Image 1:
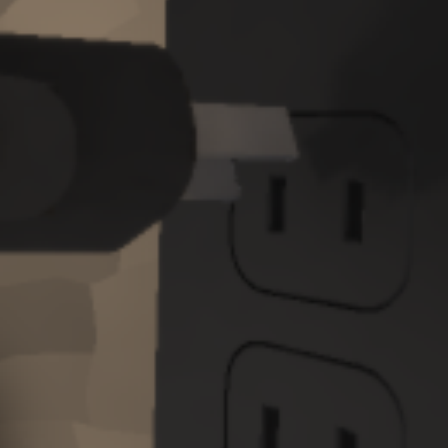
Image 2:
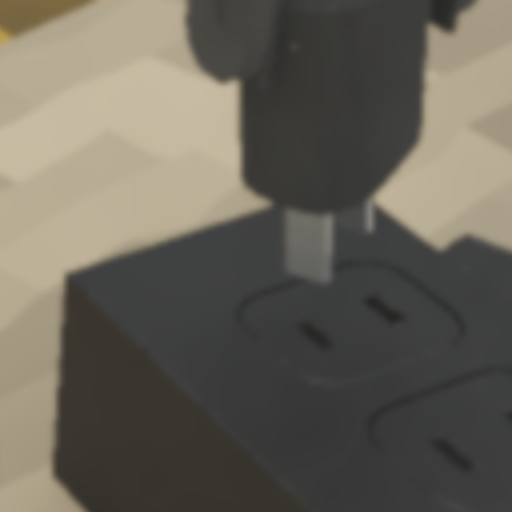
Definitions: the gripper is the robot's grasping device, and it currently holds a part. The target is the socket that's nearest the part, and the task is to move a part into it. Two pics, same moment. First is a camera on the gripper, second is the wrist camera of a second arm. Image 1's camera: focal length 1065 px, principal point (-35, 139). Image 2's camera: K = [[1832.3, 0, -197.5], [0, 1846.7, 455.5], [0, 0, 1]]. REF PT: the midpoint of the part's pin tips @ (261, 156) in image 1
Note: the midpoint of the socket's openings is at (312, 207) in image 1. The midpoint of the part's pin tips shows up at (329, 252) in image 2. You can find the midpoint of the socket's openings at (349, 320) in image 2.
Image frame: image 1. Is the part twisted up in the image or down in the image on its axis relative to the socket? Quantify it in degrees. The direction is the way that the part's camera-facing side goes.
25 degrees up
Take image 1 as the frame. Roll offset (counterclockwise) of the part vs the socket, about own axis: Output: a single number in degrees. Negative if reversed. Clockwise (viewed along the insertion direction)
+25
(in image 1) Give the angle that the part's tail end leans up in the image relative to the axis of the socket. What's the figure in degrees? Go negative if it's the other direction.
+1
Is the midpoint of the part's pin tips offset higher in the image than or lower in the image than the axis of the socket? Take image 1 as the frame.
higher
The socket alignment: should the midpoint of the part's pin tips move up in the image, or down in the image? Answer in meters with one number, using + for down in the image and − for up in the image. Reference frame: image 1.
+0.006
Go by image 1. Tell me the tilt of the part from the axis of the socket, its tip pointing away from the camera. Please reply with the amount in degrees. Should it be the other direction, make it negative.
-9
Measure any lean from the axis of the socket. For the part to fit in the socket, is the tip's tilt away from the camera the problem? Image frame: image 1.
No
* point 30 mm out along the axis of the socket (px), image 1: (121, 207)
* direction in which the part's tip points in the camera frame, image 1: [0.94, 0.04, 0.33]
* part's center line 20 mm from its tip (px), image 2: (331, 141)
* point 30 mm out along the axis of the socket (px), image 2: (382, 145)
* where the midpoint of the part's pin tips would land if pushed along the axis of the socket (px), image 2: (321, 299)
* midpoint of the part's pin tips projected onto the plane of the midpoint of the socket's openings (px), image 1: (311, 157)
